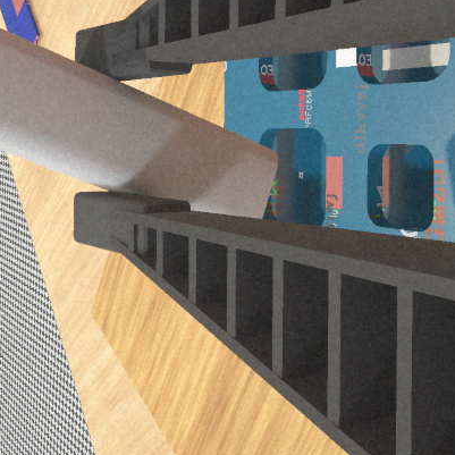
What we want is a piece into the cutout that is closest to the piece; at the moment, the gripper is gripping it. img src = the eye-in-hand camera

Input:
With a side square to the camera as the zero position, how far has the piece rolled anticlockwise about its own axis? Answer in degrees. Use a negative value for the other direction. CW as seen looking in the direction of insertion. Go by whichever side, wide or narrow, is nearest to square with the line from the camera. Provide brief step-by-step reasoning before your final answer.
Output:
Across its tip, its midline runs from [229, 233] to [254, 149]
Square to the camera, that would run from [225, 232] to [258, 149]
So it's rolled about 10° anticlockwise
=> 10
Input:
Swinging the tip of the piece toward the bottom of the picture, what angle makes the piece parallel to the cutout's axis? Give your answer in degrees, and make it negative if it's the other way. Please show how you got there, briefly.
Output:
Tip at [242, 190]
50 mm back along its center line: [35, 106]
If it were straight, that would be at [23, 197]
The difference has a component of 91.8 px toward the top of the picture
At about 5.42 px/mm, that's 91.8 / 5.42 = 16.9 mm
Its rear end leans asin(16.9 / 50) = 20° that way, so its tip points toward the bottom of the picture
=> -20
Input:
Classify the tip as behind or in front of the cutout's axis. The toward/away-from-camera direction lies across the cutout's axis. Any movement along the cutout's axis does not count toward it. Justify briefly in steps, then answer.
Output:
Tip at [242, 190], cutout at [399, 186]
Gap along the axis ≈ 46.2 mm
Pushed straight in, it lands at [396, 186]
Its miss has a component of 3.0 px away from the viewer
Scale that way ≈ 3.26 px/mm
Offset = 3.0 / 3.26 = 0.9 mm
=> Behind
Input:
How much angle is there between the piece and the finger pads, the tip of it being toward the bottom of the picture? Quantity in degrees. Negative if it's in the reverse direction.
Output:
20
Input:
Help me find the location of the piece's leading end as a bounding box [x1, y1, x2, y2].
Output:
[205, 148, 282, 238]
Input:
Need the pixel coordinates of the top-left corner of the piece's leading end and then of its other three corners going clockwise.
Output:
[229, 148], [282, 149], [256, 238], [205, 229]
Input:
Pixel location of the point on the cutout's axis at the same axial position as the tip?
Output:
[244, 191]
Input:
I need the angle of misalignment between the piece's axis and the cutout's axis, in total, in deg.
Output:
20 degrees
